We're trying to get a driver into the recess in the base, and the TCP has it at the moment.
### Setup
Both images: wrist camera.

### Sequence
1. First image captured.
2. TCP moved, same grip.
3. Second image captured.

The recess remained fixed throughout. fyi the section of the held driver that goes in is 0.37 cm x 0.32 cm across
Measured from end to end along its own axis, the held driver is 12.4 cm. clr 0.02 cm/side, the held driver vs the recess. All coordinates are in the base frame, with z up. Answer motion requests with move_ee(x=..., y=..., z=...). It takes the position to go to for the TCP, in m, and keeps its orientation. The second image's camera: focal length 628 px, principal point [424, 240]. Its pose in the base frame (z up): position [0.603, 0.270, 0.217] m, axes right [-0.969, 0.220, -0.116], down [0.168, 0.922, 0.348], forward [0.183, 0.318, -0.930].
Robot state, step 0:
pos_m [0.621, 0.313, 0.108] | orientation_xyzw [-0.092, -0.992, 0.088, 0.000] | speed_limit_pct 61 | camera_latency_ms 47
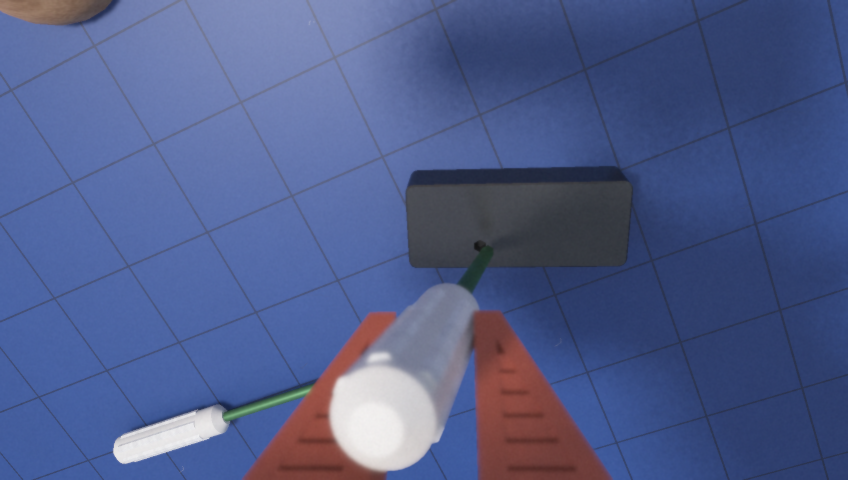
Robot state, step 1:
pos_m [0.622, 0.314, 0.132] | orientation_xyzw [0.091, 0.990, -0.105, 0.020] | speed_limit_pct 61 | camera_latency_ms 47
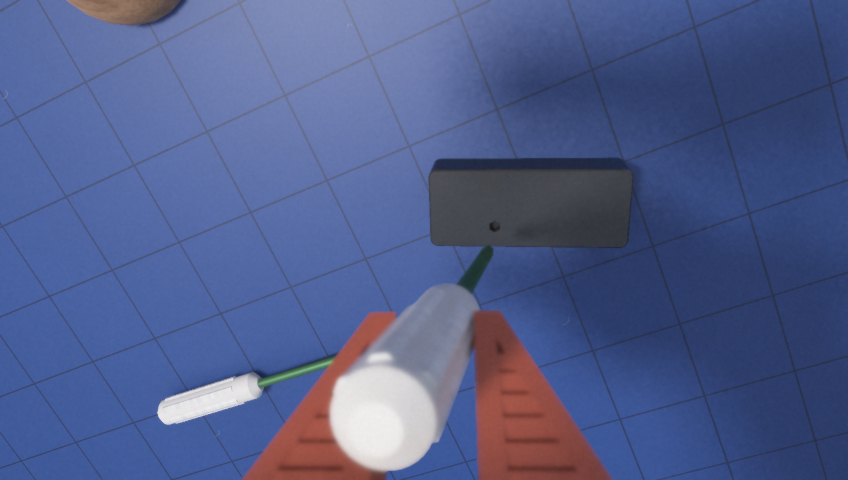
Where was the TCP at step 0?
[0.621, 0.313, 0.108]
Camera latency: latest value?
47 ms
